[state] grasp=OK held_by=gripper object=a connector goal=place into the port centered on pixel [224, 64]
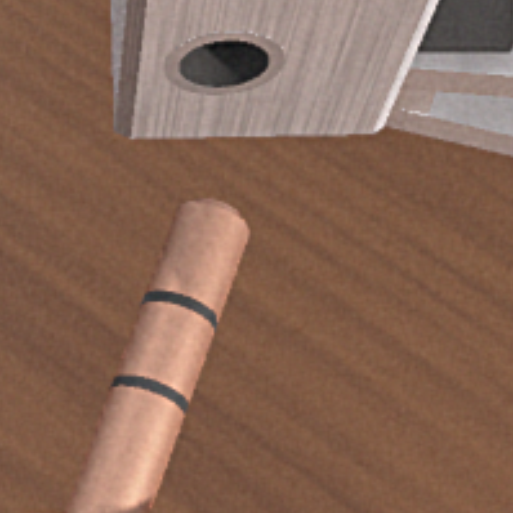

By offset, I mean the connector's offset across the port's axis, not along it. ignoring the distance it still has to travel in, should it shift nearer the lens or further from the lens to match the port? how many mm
nearer the lens, 12 mm
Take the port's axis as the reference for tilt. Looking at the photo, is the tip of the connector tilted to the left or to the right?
To the right.
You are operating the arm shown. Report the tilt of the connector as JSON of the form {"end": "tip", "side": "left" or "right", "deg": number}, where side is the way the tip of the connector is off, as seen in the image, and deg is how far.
{"end": "tip", "side": "right", "deg": 20}
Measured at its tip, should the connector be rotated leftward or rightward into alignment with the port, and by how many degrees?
Leftward, 20°
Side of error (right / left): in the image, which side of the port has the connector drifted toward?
Left
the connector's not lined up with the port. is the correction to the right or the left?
to the right
